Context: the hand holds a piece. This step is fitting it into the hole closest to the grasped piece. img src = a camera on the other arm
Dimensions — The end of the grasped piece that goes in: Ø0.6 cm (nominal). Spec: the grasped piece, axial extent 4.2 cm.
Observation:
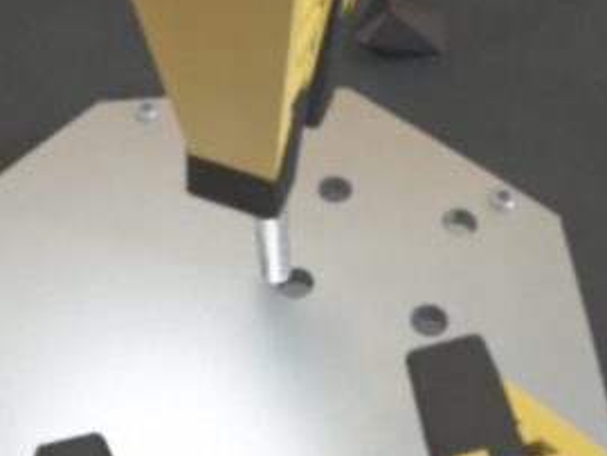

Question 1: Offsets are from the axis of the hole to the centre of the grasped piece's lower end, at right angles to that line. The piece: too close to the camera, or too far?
Too far
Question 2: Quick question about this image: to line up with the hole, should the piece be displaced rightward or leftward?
It should be displaced rightward.
